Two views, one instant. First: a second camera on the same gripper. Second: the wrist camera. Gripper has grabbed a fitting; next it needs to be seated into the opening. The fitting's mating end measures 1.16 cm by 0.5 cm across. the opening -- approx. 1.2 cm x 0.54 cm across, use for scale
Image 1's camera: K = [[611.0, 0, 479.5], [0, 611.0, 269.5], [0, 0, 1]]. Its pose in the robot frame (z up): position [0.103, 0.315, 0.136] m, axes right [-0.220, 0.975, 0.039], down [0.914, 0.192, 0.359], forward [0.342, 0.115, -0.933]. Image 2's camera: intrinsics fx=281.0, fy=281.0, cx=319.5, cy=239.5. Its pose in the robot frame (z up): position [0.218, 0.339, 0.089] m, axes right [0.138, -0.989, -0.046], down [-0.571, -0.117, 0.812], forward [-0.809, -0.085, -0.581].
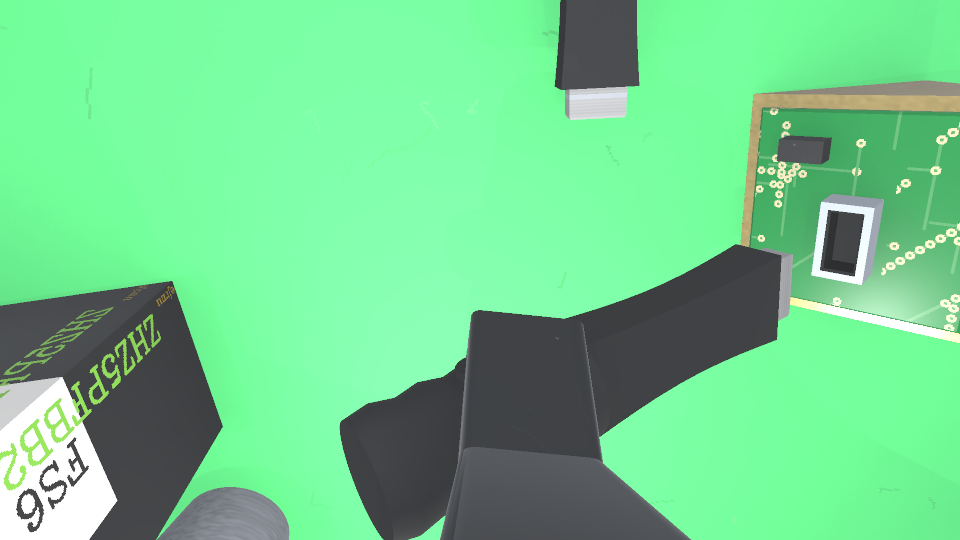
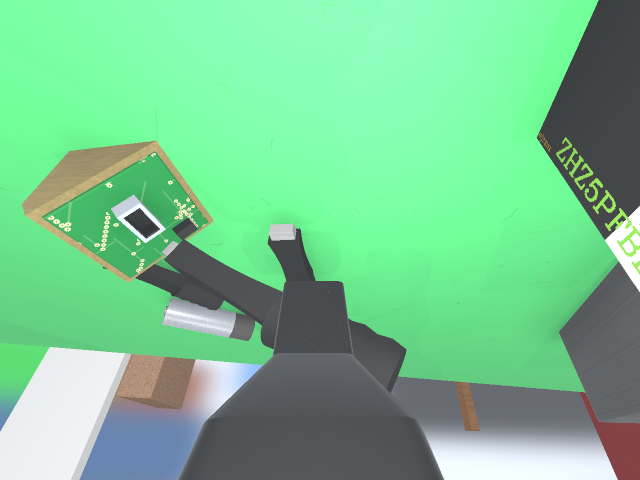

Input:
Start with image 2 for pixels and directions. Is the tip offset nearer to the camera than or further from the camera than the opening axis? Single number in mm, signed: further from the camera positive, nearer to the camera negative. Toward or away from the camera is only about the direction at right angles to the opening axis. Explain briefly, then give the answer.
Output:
Image 2: tip at (177, 255), opening at (143, 224)
Image 1: tip at (778, 280), opening at (841, 243)
Let g be the gap along the axis, d the offset away from image 2's camera, and s the offset to the right in image 2
s ≈ 3.0 mm
In image 2 it looks 14.2 mm out along the axis: 0.57 g + 0.82 d - 0.02 s = 14.2
In image 1 it looks 11.2 mm out along the axis: 0.38 g - 0.83 d + 0.41 s = 11.2
Solving: g = 25.5 mm, d = -0.3 mm
Answer: -0.3
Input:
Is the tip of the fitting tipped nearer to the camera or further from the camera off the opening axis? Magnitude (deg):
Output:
Further, 5 degrees
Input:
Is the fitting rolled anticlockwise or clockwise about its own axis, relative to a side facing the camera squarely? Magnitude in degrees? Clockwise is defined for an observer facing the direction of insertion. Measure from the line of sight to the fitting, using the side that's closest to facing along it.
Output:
Clockwise, 8 degrees
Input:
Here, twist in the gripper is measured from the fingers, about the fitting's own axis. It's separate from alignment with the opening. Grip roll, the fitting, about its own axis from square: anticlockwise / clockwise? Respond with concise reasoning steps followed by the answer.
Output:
Across its tip, its midline runs from (172, 260) to (182, 250)
Square in the fingers, that would run from (170, 258) to (183, 252)
So it's rolled about 24° anticlockwise
Answer: Anticlockwise
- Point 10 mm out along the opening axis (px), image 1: (825, 258)
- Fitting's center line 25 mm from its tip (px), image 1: (679, 328)
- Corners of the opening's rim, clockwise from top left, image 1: (830, 212), (861, 216), (852, 274), (822, 268)
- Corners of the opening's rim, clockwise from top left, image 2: (125, 218), (139, 209), (158, 229), (146, 237)
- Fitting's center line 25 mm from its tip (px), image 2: (226, 284)
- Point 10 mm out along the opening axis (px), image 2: (152, 237)
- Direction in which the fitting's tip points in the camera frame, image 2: [-0.83, -0.32, 0.46]
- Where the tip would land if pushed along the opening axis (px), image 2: (150, 219)
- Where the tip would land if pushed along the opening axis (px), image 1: (824, 240)
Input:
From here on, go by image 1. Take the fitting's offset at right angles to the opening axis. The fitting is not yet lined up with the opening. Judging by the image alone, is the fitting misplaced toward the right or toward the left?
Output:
Toward the left
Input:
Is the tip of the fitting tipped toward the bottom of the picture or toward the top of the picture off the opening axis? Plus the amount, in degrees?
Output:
Up, 4 degrees
